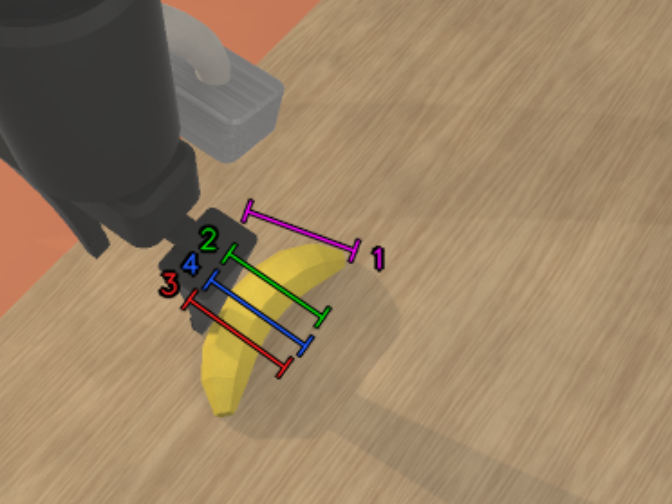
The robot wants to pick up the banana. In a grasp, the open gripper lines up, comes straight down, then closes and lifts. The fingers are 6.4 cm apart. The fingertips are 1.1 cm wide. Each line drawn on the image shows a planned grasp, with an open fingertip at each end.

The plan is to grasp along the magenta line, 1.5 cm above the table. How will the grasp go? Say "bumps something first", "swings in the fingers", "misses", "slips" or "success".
slips
